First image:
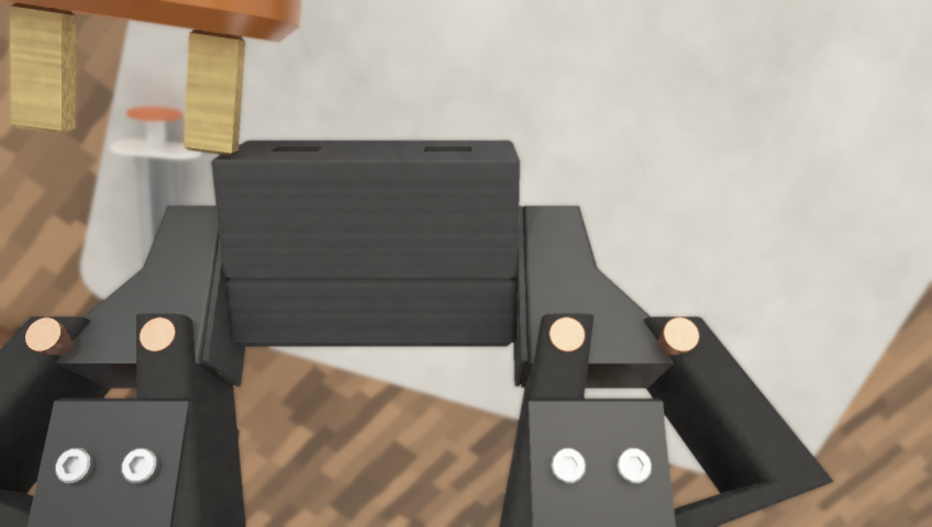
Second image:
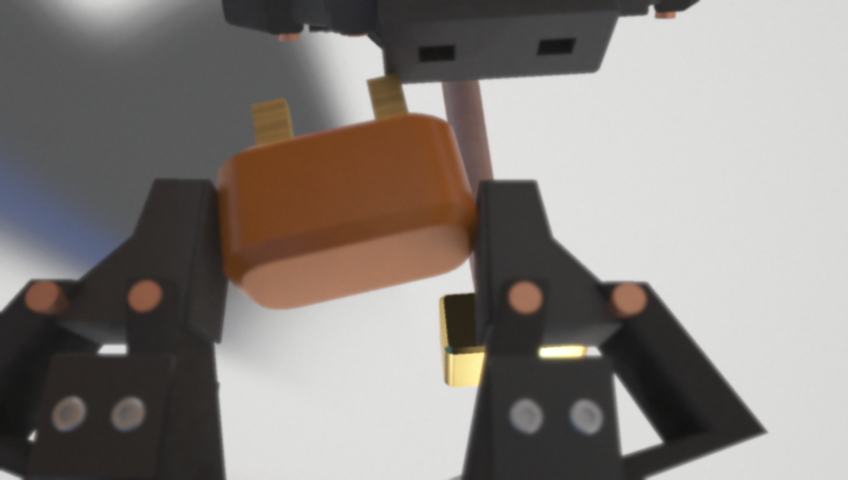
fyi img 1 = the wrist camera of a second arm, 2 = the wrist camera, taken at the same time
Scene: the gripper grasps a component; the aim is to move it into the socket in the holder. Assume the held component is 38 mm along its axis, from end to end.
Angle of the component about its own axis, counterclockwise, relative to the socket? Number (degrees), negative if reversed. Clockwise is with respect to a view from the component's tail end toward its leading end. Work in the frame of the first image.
3.5
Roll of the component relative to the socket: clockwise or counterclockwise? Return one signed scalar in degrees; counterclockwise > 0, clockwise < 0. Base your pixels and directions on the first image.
3.5
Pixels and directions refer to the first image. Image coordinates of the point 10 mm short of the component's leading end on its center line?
(130, 65)
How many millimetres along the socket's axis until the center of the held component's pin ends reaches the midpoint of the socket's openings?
2 mm
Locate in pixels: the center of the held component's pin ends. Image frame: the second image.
(327, 93)
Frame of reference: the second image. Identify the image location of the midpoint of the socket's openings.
(496, 50)
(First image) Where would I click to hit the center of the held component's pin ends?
(128, 141)
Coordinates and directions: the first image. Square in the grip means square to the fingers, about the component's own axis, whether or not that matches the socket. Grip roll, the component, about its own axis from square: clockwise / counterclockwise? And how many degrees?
4.2 deg counterclockwise
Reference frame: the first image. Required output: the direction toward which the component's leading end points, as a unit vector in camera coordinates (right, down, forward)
[-0.14, 0.96, 0.25]
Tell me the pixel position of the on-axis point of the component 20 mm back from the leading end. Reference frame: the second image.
(342, 179)
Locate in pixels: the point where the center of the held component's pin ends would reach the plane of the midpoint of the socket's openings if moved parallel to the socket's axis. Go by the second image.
(327, 84)
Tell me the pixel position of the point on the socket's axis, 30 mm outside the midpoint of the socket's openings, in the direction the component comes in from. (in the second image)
(516, 194)
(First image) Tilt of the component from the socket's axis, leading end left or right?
left
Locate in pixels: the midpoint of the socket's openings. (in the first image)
(372, 148)
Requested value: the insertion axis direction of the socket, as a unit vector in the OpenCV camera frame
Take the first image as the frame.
[0.00, 0.95, 0.32]
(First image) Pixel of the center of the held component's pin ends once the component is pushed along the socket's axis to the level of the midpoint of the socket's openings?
(131, 157)
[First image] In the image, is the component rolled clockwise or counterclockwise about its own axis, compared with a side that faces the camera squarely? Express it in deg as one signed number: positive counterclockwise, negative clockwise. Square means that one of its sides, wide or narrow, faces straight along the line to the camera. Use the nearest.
-20.2
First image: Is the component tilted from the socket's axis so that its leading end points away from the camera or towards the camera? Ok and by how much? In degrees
1.6 deg towards
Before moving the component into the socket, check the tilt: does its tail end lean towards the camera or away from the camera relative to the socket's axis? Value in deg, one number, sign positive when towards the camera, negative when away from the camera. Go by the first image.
-1.6
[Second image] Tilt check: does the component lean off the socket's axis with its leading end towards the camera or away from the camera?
away
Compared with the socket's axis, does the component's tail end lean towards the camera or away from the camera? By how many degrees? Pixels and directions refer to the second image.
3.9 deg towards
